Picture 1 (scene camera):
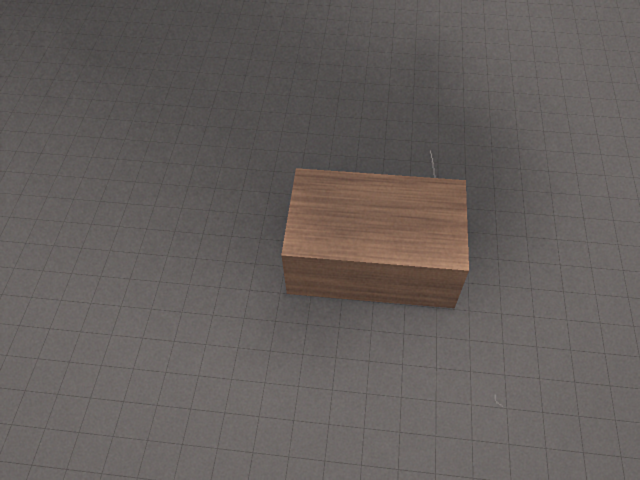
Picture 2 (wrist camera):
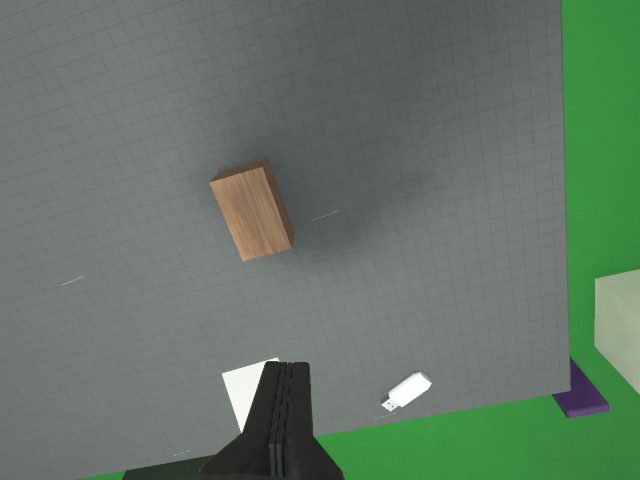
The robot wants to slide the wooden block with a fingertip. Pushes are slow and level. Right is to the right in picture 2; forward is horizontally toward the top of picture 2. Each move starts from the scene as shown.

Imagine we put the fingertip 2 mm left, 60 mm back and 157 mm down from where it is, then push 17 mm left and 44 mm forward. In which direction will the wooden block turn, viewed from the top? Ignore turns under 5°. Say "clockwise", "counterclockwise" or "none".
counterclockwise

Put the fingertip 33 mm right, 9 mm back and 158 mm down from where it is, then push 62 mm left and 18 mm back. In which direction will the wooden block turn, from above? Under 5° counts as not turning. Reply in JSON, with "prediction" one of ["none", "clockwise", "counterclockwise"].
{"prediction": "clockwise"}

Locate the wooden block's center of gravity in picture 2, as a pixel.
(255, 209)

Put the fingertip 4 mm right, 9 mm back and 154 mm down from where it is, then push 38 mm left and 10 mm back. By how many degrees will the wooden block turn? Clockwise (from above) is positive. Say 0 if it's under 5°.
36

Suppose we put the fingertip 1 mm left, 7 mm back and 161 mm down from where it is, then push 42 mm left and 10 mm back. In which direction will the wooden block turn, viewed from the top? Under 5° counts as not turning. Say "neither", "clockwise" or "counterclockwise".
clockwise

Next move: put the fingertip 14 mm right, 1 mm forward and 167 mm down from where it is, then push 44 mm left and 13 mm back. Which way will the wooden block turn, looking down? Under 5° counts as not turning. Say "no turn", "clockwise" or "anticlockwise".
clockwise

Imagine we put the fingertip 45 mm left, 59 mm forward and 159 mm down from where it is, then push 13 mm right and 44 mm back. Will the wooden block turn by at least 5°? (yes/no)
yes

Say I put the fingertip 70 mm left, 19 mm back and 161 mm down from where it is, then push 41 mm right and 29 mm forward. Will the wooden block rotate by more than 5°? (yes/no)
yes
